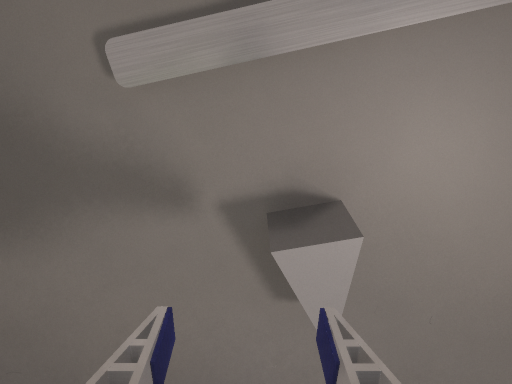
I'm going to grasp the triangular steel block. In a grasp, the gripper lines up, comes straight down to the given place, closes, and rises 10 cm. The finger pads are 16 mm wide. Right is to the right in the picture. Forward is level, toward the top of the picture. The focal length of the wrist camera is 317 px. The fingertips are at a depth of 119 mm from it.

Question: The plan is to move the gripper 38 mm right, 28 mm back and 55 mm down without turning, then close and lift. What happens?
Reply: It's held firmly, and lifts cleanly.
